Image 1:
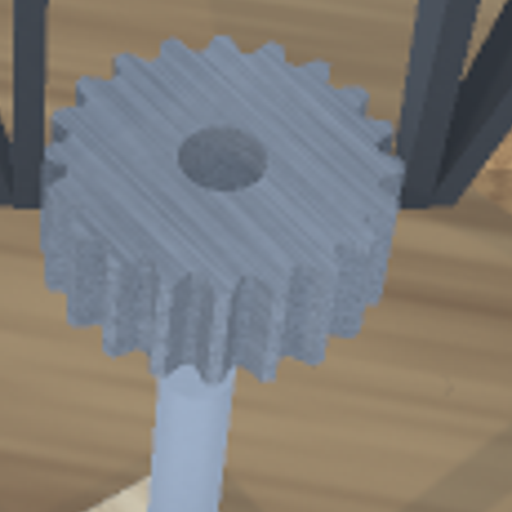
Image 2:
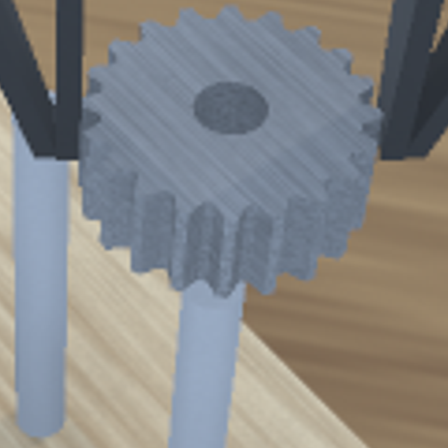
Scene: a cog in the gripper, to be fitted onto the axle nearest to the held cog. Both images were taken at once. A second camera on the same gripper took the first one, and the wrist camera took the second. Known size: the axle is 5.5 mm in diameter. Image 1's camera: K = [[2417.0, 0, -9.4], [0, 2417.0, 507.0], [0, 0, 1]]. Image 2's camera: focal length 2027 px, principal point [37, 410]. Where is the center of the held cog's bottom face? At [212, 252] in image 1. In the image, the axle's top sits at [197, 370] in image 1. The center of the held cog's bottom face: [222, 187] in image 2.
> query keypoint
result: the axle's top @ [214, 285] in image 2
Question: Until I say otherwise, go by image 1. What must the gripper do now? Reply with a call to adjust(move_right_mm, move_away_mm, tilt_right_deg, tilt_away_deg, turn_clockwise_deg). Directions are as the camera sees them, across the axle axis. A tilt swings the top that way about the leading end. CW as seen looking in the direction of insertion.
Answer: adjust(-0.2, -0.1, 0, 0, 0)

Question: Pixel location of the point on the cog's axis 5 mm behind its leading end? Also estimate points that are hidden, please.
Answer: [218, 201]

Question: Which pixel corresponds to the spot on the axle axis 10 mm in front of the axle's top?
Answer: [207, 276]

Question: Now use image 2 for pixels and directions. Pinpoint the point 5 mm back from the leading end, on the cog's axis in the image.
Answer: [226, 144]

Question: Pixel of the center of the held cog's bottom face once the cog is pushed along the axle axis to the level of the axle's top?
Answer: [211, 285]

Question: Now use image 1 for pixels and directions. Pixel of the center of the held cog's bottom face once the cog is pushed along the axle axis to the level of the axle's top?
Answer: [200, 369]
